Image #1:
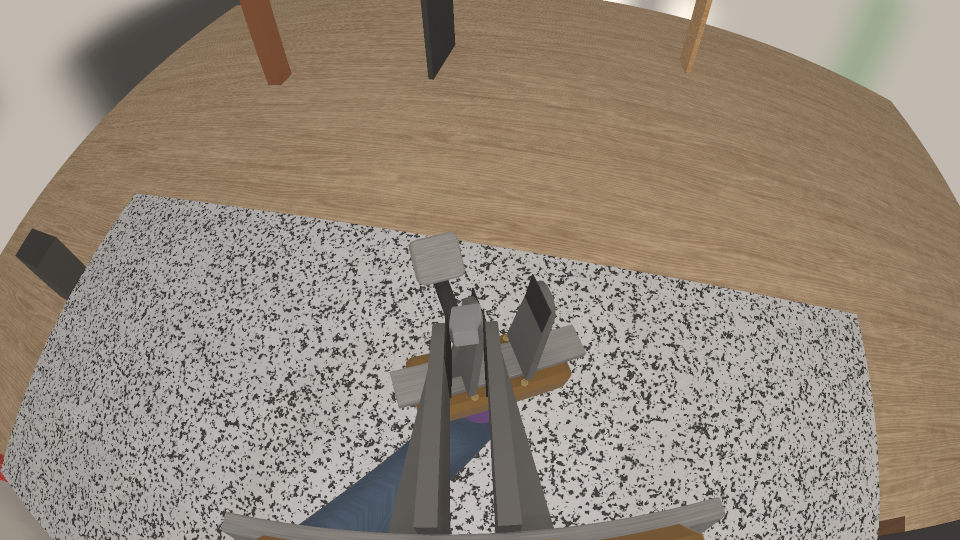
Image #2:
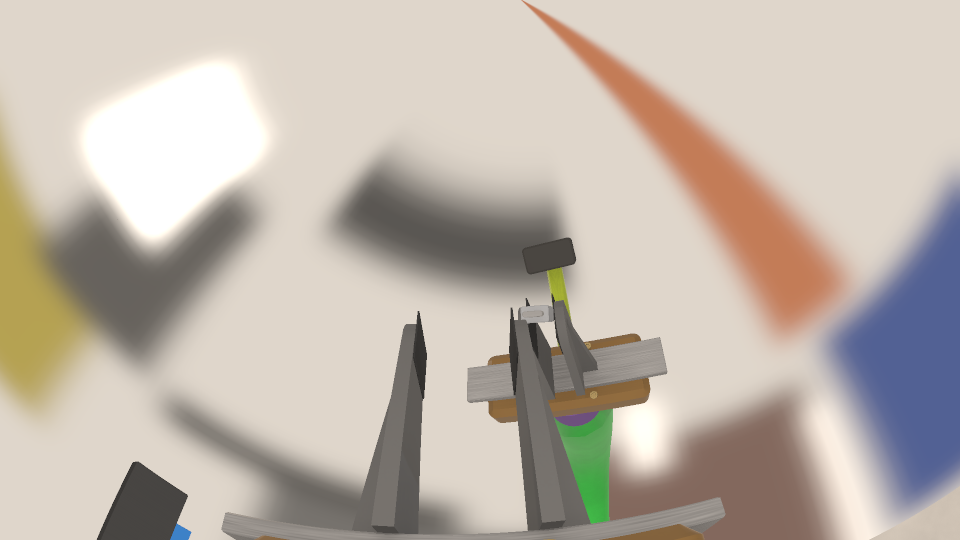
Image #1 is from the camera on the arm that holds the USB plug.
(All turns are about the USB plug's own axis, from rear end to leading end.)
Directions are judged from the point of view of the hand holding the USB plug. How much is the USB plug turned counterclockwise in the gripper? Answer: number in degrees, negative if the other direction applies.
+6
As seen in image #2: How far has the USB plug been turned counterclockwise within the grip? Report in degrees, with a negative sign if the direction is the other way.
-6
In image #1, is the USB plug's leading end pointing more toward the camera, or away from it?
away
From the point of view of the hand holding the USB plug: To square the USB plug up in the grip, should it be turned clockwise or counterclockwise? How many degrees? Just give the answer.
6° clockwise
